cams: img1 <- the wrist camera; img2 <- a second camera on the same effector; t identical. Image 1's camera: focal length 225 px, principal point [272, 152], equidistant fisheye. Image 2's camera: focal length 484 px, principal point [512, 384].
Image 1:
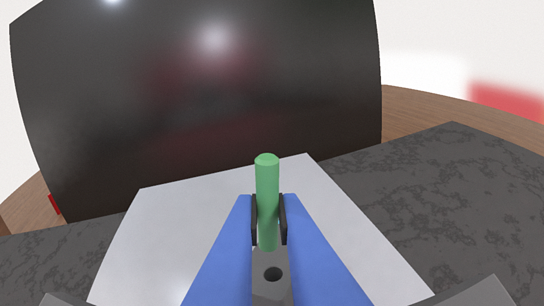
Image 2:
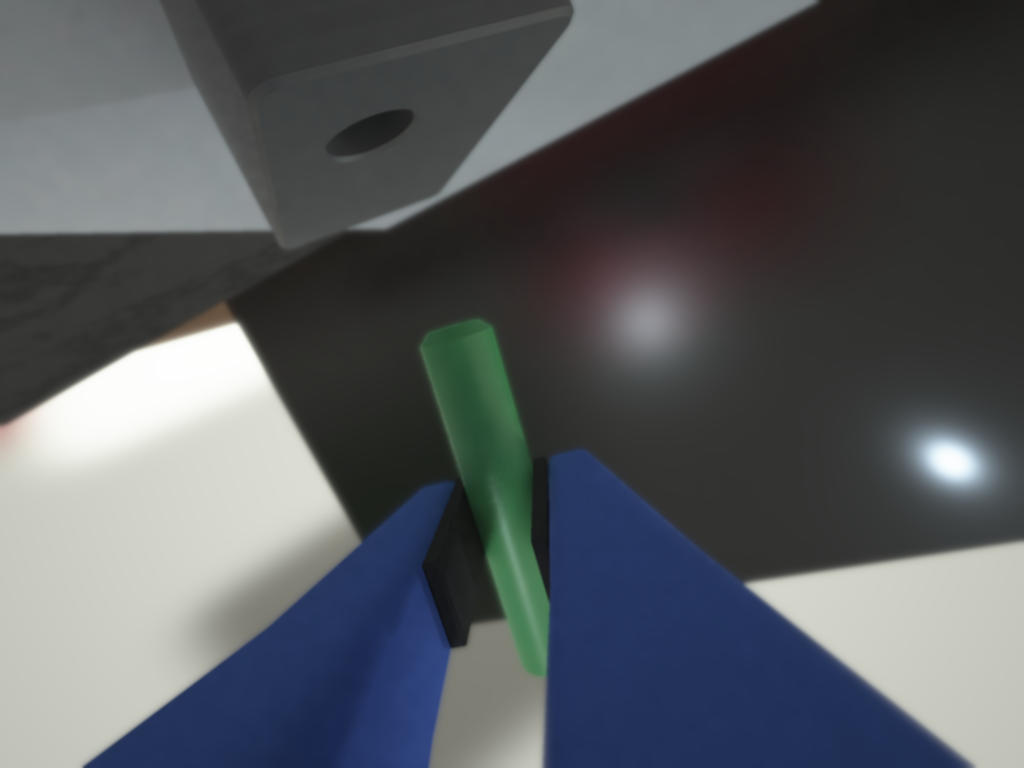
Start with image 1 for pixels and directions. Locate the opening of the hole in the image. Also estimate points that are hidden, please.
[273, 273]

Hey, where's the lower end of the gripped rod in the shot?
[268, 247]

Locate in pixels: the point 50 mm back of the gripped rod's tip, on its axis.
[267, 176]

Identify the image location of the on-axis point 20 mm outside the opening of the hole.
[268, 255]

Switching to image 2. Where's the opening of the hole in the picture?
[372, 137]

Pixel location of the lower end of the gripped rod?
[452, 325]

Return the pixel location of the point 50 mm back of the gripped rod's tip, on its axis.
[537, 605]

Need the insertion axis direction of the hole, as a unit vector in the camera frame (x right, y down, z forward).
[-0.40, -0.89, -0.21]

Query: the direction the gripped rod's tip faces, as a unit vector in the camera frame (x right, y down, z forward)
[-0.27, -0.94, -0.19]

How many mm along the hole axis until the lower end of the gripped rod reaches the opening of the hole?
28.3 mm

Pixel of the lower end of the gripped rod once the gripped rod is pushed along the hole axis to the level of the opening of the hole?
[366, 141]

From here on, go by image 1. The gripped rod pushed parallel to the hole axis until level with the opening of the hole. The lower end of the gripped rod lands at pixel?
[274, 273]

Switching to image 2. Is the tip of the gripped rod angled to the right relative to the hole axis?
Yes

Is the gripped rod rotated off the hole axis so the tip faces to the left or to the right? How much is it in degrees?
Right, 8.3°

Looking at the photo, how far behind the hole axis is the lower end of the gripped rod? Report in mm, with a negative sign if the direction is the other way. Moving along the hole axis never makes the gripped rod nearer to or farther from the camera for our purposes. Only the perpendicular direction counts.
0.3

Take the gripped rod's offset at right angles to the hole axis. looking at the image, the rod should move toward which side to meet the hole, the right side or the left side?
the right side

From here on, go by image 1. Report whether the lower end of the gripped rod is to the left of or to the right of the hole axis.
Right

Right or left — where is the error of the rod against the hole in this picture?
Right
